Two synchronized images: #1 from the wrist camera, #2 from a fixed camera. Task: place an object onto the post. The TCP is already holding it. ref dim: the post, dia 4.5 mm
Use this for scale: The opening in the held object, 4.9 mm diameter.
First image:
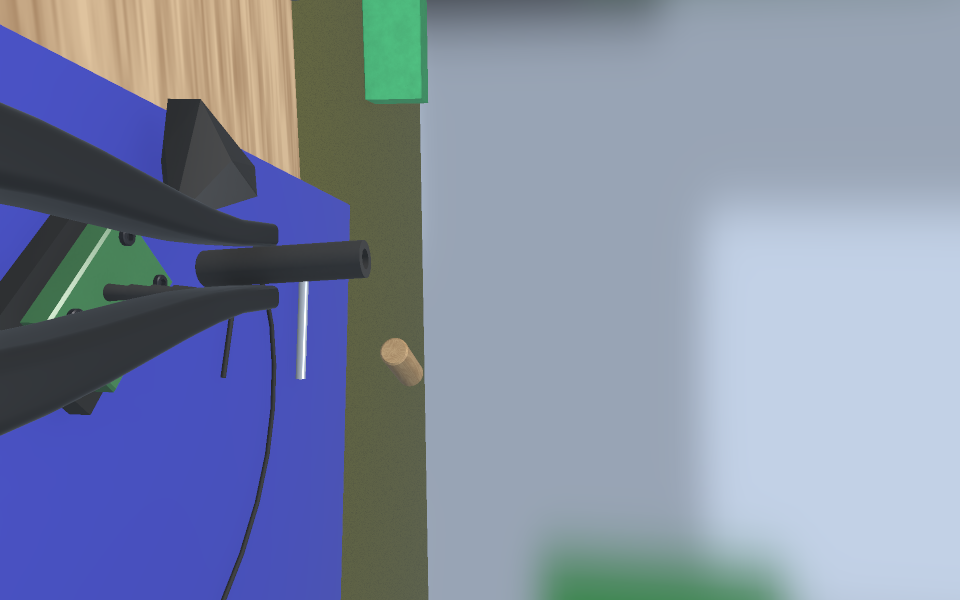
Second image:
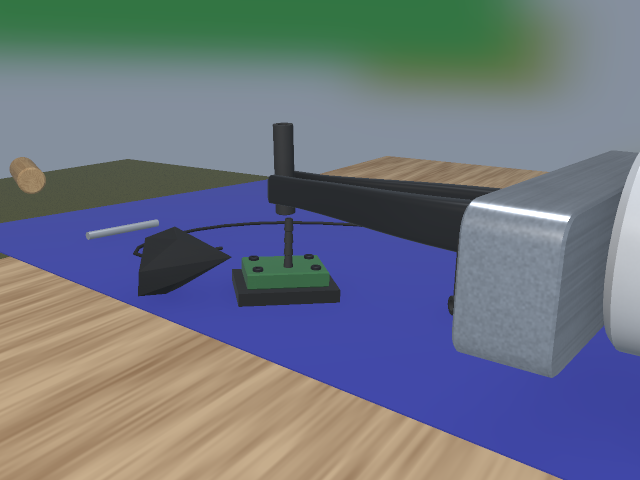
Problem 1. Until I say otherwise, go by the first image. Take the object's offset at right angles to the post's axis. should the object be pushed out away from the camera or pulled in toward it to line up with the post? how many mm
pushed out away from the camera, 3.3 mm

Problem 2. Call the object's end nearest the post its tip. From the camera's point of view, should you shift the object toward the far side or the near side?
The far side

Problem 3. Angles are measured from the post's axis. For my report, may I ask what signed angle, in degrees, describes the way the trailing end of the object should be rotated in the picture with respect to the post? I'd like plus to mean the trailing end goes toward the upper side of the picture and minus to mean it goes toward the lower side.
-4°

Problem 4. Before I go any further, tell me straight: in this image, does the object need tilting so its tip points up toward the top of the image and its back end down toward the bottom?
Yes
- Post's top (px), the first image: (196, 294)
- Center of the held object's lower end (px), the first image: (205, 268)
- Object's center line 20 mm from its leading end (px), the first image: (282, 264)
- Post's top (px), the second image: (288, 218)
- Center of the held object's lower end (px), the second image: (285, 212)
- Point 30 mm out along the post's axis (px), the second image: (289, 155)
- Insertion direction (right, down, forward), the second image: [-0.03, 0.97, 0.25]
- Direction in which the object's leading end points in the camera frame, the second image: [0.01, 0.95, 0.31]
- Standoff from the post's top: 0.0043 m
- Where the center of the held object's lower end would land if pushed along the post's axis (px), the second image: (285, 221)
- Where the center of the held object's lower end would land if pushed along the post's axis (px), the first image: (188, 268)
